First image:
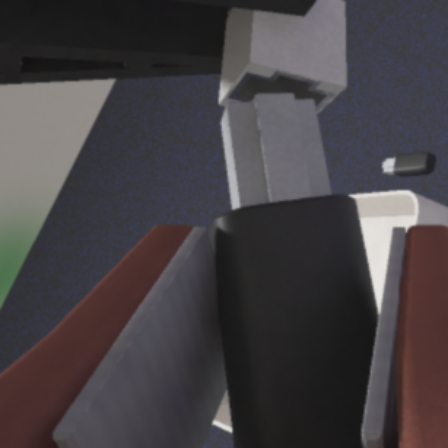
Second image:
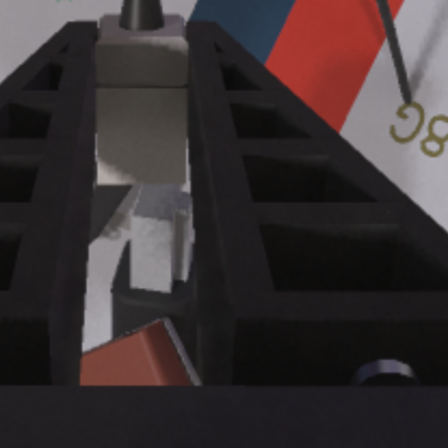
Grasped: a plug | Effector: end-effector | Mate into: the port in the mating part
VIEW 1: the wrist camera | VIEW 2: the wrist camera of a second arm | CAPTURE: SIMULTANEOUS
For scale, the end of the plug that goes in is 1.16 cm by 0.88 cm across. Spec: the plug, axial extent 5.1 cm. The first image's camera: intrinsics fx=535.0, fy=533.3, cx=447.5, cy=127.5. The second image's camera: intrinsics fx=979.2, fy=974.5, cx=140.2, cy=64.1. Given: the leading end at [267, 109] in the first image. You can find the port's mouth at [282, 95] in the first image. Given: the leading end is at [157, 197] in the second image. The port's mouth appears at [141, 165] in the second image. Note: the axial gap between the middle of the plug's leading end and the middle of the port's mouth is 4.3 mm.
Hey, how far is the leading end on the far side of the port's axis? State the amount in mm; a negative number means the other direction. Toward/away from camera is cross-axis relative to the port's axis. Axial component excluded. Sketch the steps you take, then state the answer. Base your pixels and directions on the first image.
The first image: leading end at [267, 109], port at [282, 95]
The second image: leading end at [157, 197], port at [141, 165]
Let g be the gap along the axis, d the offset away from the first image's camera, and s the offset to the right in the first image
s ≈ -1.9 mm
In the first image it looks 2.1 mm out along the axis: 0.88 g + 0.48 d + 0.01 s = 2.1
In the second image it looks 2.6 mm across the axis (right is positive): -0.94 d + 0.34 s = 2.6
Solving: g = 4.3 mm, d = -3.5 mm
So: -3.5
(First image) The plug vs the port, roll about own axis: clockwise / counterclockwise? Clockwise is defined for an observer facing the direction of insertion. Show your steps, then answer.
Across its leading end, its midline runs from [223, 111] to [308, 107]
Matched to the port, that would run from [225, 108] to [305, 110]
So it's rolled about 11° counterclockwise
So: Counterclockwise
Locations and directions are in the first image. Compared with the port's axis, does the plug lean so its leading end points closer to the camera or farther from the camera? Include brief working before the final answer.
If it were straight, the plug would be seen about 63° from end-on
It's seen about 67° from end-on
Its tail end leans 67 - 63 = 4° farther from the camera, so its leading end points closer to the camera
So: Closer
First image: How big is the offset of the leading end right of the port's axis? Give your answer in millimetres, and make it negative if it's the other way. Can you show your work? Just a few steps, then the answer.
Leading end at [267, 109], port at [282, 95]
Gap along the axis ≈ 4.3 mm
Pushed straight in, it lands at [268, 83]
Its miss has a component of 13.8 px left
Scale that way ≈ 7.11 px/mm
Offset = 13.8 / 7.11 = 1.9 mm
So: -1.9
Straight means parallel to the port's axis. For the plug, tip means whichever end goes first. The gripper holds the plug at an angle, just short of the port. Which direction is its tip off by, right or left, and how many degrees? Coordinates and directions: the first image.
Left, 11 degrees
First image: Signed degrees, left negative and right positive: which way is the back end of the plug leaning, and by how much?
+11°
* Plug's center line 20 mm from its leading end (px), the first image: [289, 249]
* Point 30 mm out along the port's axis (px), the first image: [273, 301]
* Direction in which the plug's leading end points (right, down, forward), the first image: [-0.24, -0.92, 0.30]
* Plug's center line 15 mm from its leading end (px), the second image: [156, 267]
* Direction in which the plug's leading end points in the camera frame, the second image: [0.00, -0.87, -0.50]
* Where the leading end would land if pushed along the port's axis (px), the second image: [158, 173]
